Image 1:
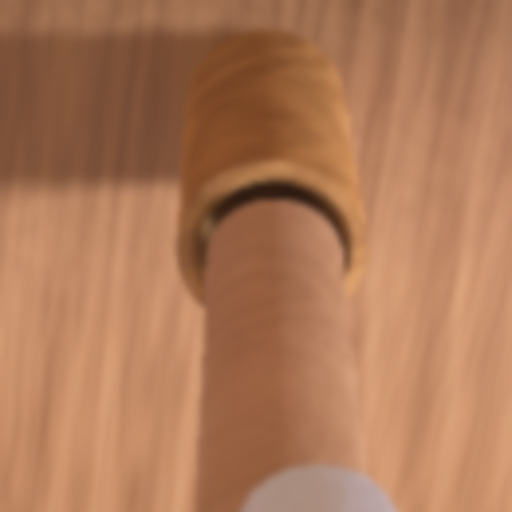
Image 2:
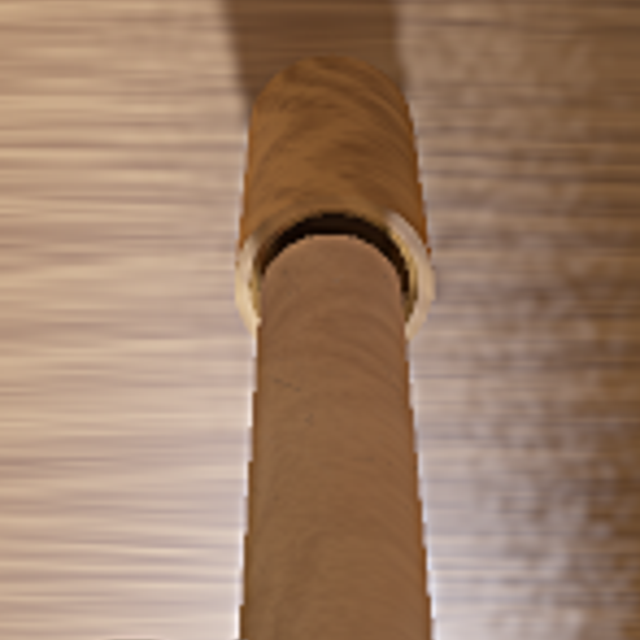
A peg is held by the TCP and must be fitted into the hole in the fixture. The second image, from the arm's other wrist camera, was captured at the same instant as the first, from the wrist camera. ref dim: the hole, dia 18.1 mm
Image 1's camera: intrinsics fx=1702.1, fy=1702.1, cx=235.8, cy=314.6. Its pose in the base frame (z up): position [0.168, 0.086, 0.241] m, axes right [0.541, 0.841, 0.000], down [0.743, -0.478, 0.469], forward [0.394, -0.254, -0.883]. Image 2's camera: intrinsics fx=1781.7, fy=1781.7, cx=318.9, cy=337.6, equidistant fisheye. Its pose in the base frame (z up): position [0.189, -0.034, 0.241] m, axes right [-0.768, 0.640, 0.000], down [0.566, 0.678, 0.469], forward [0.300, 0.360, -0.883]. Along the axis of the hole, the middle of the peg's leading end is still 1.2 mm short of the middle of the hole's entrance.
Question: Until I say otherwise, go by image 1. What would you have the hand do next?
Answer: It's lined up and straight, so guide it straight in.
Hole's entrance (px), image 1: [271, 250]
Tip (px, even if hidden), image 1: [274, 257]
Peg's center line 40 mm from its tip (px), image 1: [279, 427]
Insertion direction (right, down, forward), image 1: [0.00, -0.47, 0.88]
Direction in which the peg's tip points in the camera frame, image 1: [0.01, -0.47, 0.88]
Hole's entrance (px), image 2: [333, 286]
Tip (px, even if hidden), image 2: [330, 293]
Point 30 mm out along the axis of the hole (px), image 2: [336, 413]
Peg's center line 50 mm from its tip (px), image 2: [334, 528]
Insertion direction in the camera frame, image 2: [0.00, -0.47, 0.88]
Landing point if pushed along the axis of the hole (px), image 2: [330, 289]
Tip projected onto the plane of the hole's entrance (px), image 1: [274, 253]

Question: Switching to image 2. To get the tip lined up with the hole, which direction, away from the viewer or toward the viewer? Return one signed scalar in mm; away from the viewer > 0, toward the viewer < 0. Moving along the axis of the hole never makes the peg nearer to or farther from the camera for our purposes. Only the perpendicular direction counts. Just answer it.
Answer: 0

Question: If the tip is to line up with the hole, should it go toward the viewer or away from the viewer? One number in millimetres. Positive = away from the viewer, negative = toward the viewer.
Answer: 0
